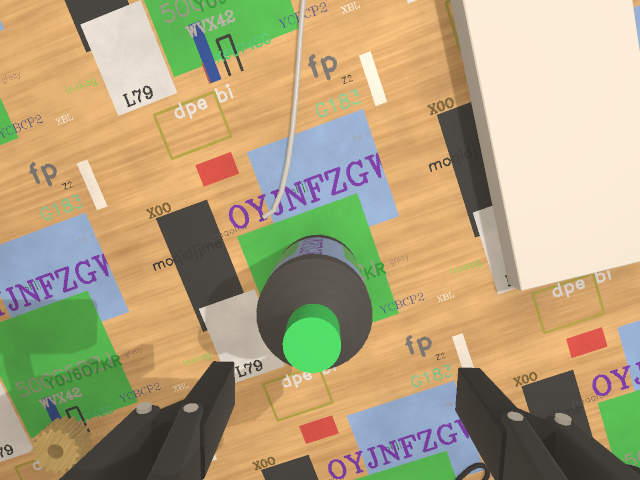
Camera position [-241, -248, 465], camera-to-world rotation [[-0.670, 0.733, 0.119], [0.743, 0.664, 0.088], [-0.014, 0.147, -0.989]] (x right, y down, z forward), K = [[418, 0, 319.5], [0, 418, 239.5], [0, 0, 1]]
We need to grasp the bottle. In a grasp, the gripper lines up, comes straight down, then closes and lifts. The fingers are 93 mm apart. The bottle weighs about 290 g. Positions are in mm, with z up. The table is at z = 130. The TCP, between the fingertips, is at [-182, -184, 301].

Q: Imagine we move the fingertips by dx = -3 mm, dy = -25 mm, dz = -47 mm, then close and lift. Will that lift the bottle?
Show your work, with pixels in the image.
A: Open fingertips: [220, 305] and [397, 310]
Their height above the table: 123 mm
Way in: clear.
The fingers overlap it by 22 mm from their tips.
Width at the pads: 27 mm
Once gripped, the pads press on it about 10° from head-on.
Weight: about 290 g
Center of mass: [316, 295], 9 mm horizontally from the middle of where it's gripped
The pads can hold that.
Answer: Yes
